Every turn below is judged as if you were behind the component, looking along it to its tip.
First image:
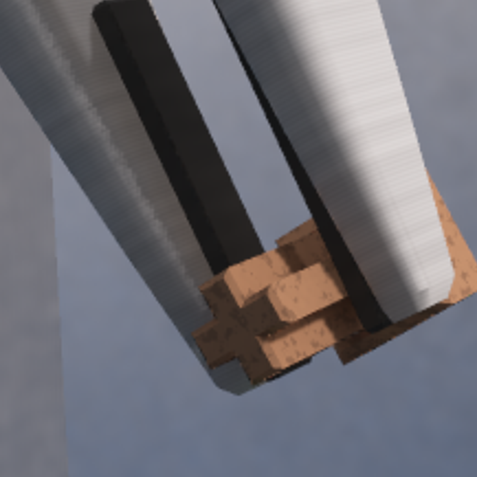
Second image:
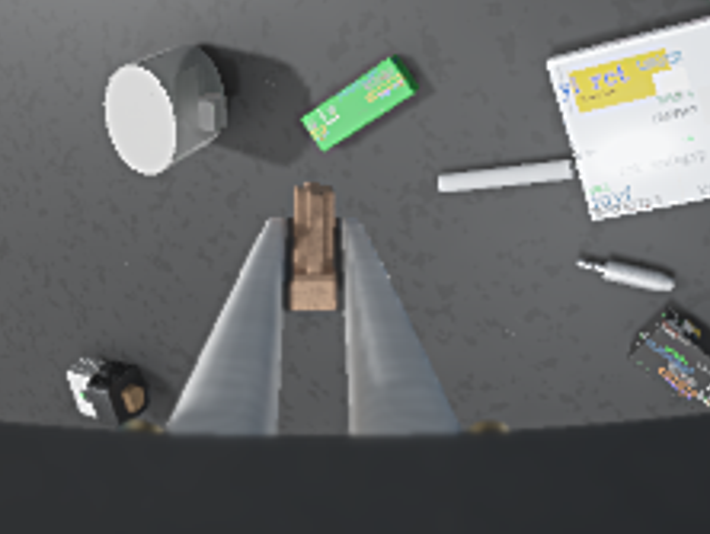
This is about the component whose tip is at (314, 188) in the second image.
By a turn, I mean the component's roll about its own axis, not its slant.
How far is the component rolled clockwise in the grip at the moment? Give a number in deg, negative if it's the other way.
4
